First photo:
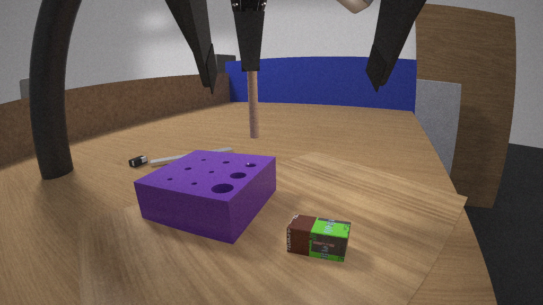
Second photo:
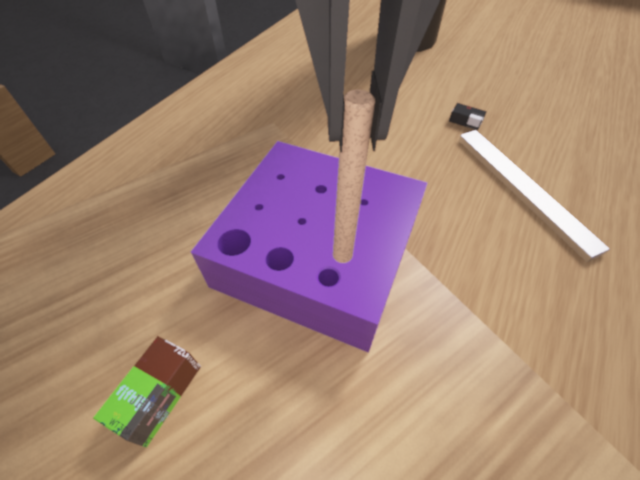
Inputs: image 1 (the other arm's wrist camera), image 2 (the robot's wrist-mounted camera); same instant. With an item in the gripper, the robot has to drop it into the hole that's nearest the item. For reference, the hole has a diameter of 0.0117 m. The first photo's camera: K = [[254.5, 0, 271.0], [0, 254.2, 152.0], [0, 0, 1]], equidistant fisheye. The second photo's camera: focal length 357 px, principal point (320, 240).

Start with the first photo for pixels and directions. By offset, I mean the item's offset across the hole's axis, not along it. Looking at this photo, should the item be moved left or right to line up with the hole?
It should be moved left.
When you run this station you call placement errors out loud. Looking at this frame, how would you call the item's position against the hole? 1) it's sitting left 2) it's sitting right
2
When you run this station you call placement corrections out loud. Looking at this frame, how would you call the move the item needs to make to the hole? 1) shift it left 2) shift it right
1
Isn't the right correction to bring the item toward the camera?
Yes
